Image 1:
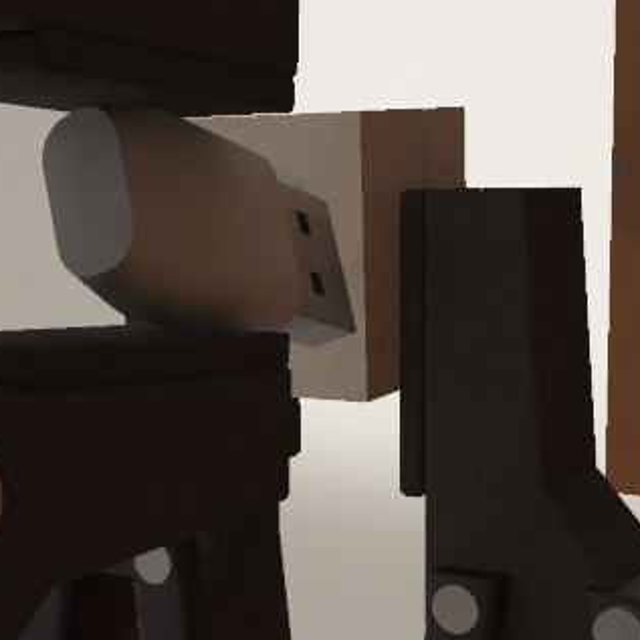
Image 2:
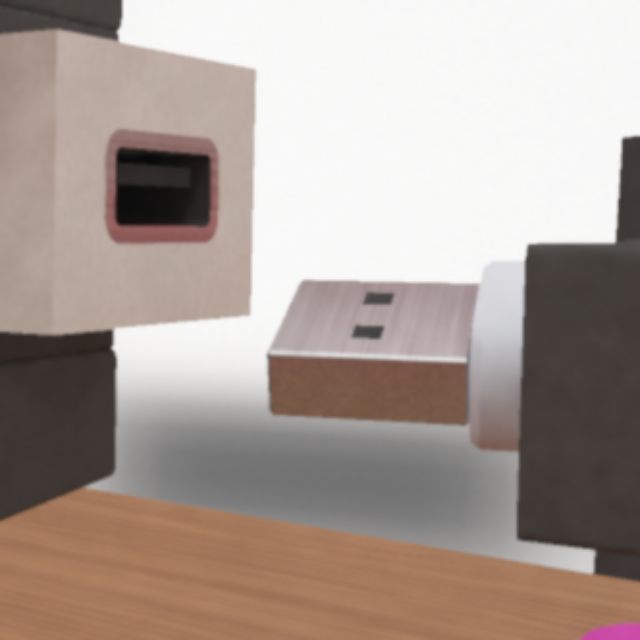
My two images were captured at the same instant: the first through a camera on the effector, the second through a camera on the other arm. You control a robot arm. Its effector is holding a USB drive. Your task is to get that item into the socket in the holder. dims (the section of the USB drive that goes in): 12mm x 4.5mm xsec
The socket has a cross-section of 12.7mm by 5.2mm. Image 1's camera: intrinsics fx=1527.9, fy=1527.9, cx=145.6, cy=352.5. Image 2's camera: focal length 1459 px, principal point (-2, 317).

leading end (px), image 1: (319, 274)
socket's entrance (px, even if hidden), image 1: (272, 257)
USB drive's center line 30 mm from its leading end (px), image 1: (111, 200)
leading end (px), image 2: (284, 343)
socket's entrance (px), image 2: (164, 188)
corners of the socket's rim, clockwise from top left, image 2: (115, 146), (211, 154), (209, 227), (114, 226)
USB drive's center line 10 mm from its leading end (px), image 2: (444, 349)
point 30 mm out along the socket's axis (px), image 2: (622, 185)
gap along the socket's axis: 0.0095 m
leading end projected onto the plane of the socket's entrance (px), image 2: (159, 335)
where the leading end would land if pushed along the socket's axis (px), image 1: (371, 263)

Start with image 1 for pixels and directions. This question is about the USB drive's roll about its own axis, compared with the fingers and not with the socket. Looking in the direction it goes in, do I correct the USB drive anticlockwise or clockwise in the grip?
clockwise

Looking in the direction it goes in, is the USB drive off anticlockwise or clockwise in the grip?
anticlockwise

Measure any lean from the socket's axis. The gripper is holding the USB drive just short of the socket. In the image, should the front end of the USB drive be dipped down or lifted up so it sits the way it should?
up

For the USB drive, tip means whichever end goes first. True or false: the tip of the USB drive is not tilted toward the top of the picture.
True

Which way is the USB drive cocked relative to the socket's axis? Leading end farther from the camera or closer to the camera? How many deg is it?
farther, 2.8°

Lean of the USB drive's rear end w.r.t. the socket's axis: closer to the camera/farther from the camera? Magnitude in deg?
closer, 2.8°

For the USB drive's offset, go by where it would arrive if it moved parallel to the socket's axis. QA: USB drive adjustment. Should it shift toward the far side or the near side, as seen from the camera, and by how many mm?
Far side, 9.9 mm

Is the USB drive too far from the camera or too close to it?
Too close to the camera, by 9.9 mm.

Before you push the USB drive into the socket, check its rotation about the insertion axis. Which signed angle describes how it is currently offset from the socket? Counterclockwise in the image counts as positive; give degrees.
+20.6°

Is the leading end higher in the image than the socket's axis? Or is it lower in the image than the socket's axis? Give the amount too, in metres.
lower, 0.0023 m

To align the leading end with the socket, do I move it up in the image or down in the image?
up

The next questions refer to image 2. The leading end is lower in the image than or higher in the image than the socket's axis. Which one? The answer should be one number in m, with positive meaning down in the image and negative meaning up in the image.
0.0102

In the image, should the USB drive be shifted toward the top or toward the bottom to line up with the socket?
Toward the top
